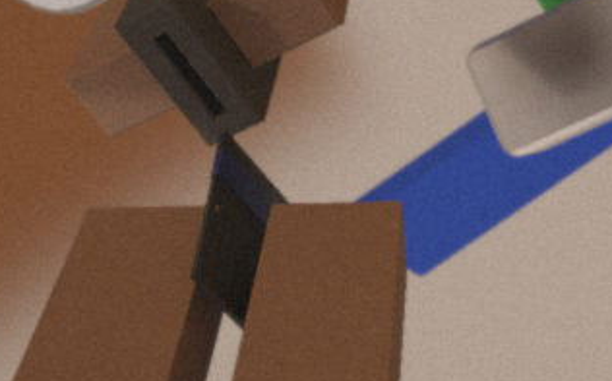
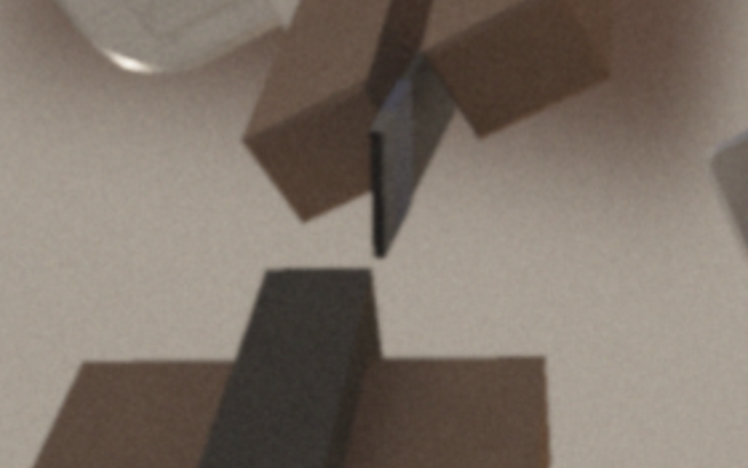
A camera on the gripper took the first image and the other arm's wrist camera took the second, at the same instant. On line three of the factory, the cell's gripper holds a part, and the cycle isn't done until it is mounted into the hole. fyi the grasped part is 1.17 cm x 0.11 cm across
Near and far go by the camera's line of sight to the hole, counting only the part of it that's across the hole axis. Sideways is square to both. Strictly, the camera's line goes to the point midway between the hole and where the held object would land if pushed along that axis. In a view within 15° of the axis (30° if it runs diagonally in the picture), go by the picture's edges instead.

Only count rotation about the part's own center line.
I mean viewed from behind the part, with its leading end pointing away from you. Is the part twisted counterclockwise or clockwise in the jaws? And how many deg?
Counterclockwise, 31 degrees

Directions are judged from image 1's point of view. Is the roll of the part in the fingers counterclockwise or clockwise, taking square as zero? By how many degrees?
Counterclockwise, 31 degrees

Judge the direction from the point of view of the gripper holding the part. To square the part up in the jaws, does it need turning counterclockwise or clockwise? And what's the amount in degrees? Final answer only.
Clockwise, 31 degrees

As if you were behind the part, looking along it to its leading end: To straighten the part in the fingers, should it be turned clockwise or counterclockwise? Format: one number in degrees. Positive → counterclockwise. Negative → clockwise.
-31
